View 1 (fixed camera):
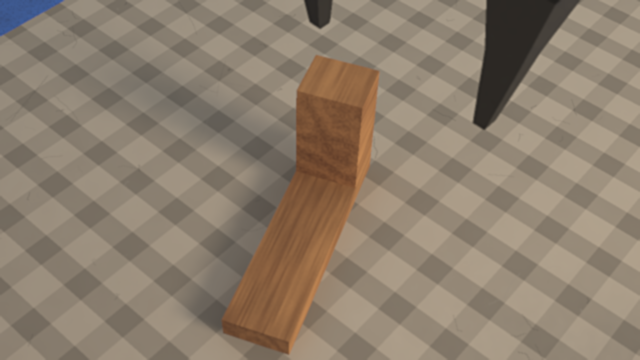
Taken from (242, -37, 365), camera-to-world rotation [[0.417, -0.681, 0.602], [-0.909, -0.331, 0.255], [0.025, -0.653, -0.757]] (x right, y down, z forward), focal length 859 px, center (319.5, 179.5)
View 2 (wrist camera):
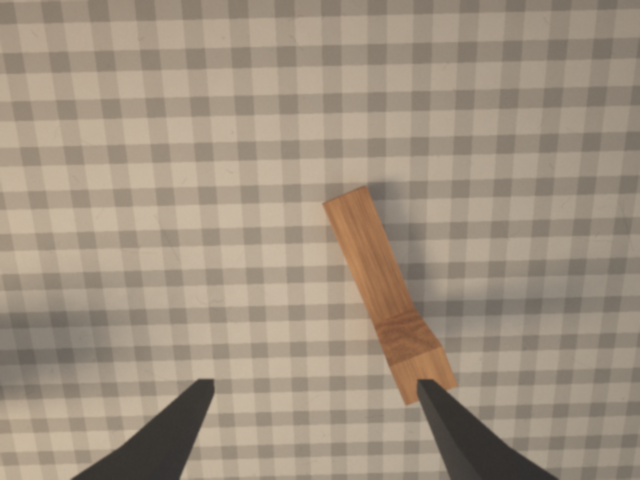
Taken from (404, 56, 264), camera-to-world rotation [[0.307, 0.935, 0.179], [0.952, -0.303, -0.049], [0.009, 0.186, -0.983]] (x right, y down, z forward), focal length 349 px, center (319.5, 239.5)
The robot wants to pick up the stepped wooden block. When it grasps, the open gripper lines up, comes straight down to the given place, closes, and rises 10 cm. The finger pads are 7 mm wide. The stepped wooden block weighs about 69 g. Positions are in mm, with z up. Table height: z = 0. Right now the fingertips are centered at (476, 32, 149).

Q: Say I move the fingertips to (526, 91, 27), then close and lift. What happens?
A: It's held firmly, and lifts cleanly.
